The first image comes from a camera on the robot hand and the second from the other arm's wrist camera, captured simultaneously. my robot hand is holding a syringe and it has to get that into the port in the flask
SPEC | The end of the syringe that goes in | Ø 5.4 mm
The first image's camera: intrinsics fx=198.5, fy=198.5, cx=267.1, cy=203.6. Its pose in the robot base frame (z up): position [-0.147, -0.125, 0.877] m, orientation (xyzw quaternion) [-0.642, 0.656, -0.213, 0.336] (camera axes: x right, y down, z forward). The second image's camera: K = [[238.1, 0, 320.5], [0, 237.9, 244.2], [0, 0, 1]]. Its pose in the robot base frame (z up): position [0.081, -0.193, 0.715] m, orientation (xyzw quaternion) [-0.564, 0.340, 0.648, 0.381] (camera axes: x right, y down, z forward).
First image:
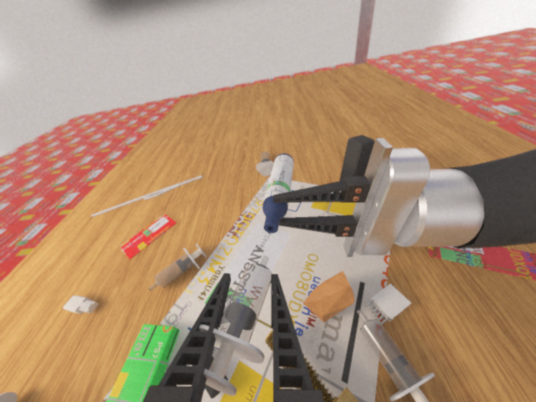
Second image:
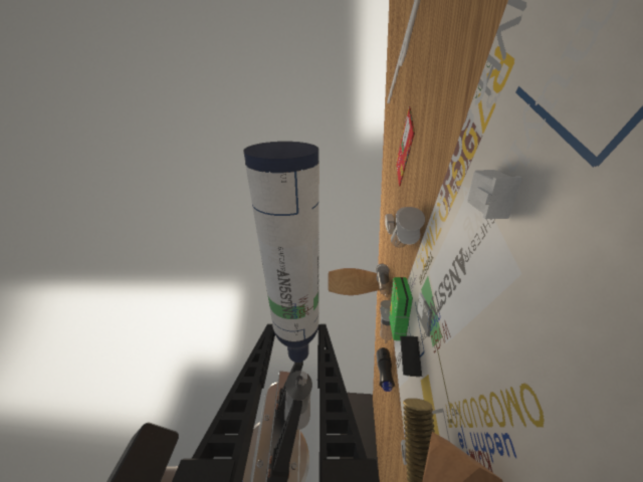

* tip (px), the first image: (265, 257)
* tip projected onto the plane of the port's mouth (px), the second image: (297, 354)
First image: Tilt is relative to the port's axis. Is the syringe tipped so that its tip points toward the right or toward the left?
Its tip points toward the right.
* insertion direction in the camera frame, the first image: [0.16, -0.64, 0.75]
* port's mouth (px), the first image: (270, 228)
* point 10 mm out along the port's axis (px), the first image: (268, 237)
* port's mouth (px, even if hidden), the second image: (298, 352)
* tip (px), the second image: (299, 378)
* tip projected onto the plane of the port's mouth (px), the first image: (271, 228)
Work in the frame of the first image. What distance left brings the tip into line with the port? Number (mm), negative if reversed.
0.6
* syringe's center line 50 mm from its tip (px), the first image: (235, 329)
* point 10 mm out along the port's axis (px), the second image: (299, 361)
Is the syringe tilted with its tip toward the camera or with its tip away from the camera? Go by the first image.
It's tilted 3° with its tip away from the camera.
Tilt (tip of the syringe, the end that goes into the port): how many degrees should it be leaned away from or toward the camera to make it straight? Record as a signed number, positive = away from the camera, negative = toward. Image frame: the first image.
-3°
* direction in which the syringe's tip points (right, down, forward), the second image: [0.09, -0.72, -0.69]
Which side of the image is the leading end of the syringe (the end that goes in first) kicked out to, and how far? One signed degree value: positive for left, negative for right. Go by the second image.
-3°
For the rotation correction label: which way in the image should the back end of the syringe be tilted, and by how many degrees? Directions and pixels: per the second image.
Right, 3°
